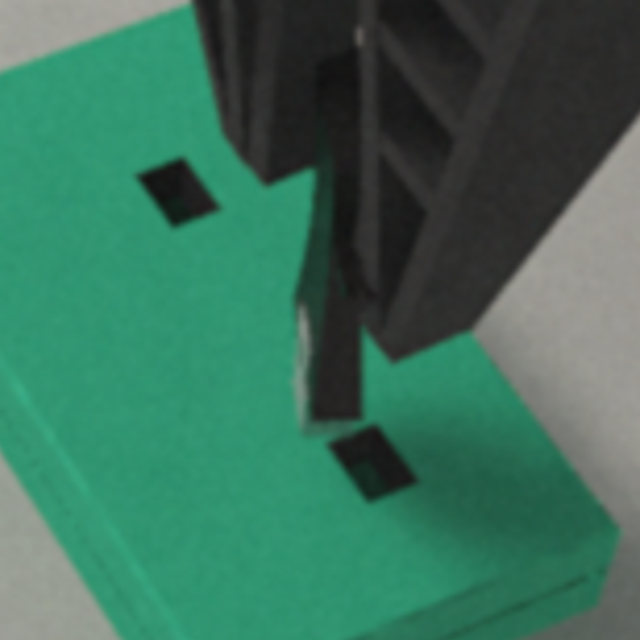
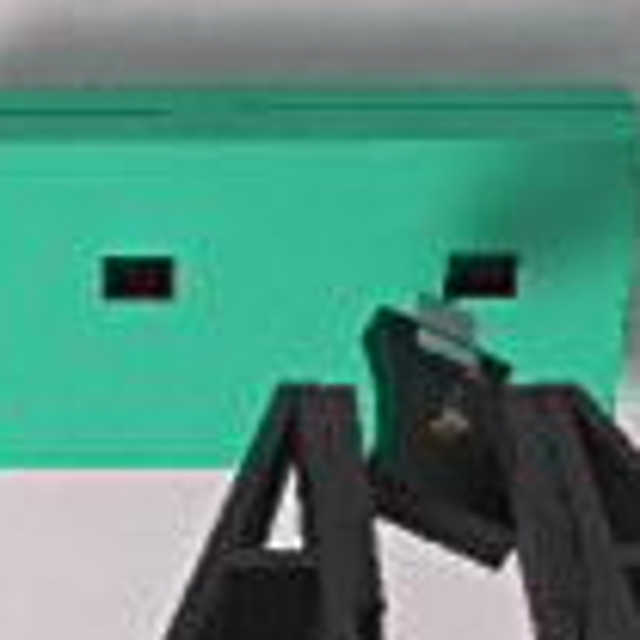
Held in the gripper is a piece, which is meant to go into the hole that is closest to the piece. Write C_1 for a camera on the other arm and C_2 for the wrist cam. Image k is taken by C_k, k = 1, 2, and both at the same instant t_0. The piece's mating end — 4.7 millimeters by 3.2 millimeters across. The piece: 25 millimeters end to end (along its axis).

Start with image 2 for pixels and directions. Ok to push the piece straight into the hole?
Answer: No. Swing the piece's back end 6° right and 2° to the far side, pivoting on its tip. Twist it 25° counterclockwise, as seen from its back end. Move the piece 3.8 mm right and 1.0 mm to the near side. Then slide it straight in.

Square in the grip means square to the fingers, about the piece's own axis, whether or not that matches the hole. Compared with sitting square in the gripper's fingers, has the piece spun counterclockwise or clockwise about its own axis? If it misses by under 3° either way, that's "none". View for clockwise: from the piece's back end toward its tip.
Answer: clockwise
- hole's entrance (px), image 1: [372, 462]
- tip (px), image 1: [323, 410]
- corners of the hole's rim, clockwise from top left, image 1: [324, 443], [376, 421], [420, 482], [367, 504]
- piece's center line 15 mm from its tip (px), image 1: [339, 238]
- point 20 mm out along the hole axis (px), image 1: [416, 262]
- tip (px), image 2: [437, 318]
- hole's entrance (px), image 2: [481, 277]
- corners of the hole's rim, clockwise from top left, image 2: [446, 254], [519, 254], [515, 299], [442, 300]
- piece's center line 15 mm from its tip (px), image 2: [436, 430]
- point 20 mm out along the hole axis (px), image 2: [521, 428]
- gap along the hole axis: 2.6 mm
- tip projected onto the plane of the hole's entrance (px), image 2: [433, 300]
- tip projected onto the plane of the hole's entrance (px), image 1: [318, 435]
